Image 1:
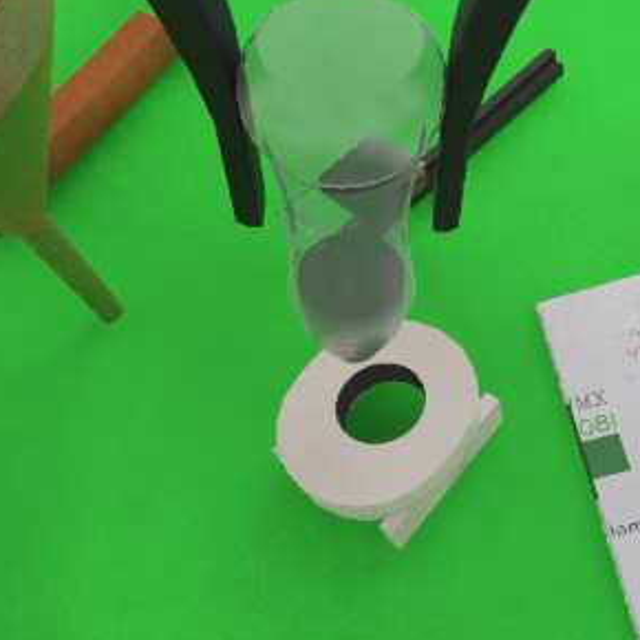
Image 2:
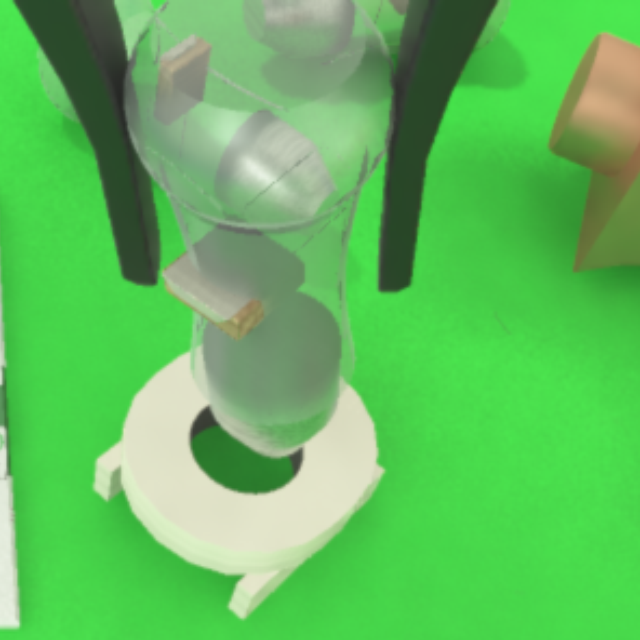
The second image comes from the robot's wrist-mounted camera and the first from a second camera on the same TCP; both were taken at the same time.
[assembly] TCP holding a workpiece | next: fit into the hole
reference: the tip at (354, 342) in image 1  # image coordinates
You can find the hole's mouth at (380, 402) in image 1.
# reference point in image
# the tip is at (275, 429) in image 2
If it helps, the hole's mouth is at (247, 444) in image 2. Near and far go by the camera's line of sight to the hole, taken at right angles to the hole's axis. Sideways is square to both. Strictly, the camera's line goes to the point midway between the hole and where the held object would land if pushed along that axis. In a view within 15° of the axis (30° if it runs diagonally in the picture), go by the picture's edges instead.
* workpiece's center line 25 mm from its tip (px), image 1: (349, 242)
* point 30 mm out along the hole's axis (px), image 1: (335, 306)
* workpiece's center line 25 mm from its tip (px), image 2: (270, 300)
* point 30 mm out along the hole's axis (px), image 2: (291, 303)
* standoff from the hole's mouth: 12.1 mm
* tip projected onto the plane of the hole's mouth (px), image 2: (258, 478)
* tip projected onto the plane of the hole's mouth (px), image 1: (370, 377)

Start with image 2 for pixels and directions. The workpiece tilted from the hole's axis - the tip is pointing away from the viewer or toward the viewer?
away

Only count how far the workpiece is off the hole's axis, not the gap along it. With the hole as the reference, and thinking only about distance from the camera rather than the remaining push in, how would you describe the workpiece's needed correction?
Further from the camera
